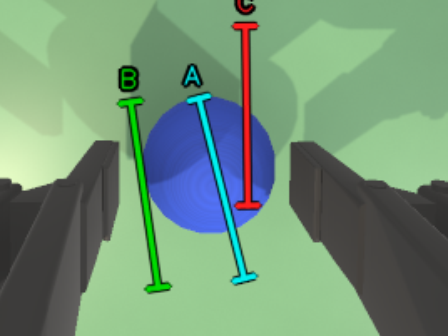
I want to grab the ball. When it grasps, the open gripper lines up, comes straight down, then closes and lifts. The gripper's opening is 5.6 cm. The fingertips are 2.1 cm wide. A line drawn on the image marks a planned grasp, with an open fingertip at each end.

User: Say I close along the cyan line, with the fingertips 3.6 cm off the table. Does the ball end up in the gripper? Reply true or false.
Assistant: false
